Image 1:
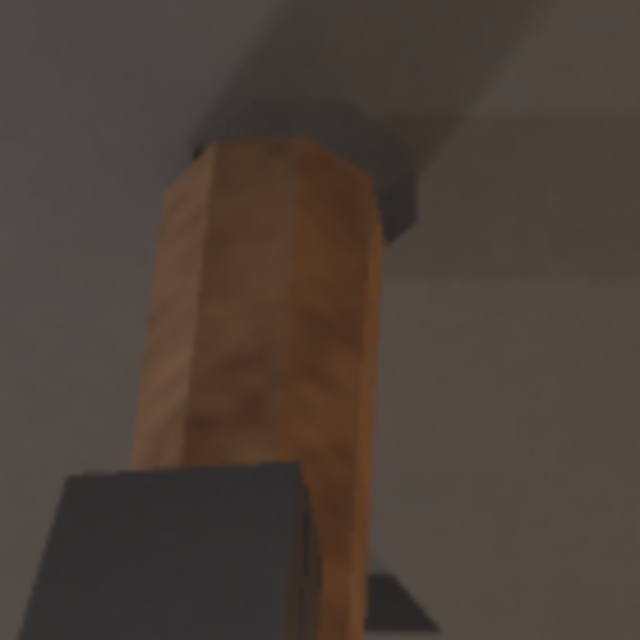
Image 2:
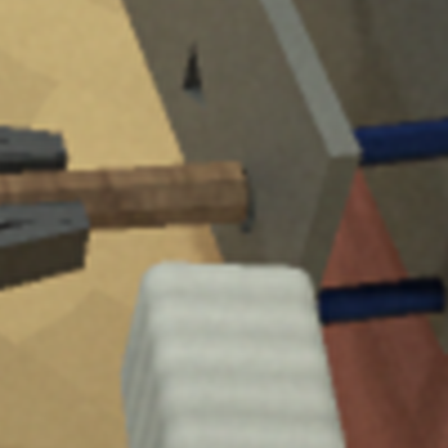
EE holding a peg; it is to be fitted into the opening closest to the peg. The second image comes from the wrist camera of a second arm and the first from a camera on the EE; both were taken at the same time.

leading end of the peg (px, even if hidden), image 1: [275, 206]
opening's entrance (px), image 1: [306, 187]
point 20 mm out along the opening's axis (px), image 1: [278, 558]
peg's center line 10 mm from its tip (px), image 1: [259, 393]
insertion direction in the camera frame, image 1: [-0.01, -0.64, 0.77]
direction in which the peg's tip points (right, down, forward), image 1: [0.00, -0.69, 0.73]
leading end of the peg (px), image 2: [240, 191]
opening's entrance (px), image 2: [243, 201]
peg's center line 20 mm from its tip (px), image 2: [86, 201]
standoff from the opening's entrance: 0.4 mm
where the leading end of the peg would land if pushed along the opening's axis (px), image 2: [243, 191]
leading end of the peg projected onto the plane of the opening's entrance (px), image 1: [276, 200]

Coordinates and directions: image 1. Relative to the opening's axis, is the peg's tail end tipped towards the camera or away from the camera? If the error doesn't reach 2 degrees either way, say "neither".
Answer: away

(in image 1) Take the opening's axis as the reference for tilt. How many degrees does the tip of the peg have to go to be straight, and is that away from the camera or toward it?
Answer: 3°, away from the camera

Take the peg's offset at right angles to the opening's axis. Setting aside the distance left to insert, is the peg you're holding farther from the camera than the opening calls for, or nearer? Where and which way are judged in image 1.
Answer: Farther

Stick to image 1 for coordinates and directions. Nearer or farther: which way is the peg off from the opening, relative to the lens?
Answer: Farther

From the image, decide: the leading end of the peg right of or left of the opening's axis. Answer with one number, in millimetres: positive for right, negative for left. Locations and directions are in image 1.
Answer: -1.1

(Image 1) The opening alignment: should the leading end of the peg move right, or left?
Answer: right

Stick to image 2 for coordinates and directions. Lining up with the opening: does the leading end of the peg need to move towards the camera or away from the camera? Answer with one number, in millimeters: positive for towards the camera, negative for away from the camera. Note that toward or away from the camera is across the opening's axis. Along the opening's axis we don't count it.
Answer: -0.5

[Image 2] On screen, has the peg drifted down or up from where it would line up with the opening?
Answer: Up

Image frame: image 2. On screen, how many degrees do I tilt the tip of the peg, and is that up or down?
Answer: 3°, up

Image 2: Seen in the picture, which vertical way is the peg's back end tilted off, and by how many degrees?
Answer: Up, 3°
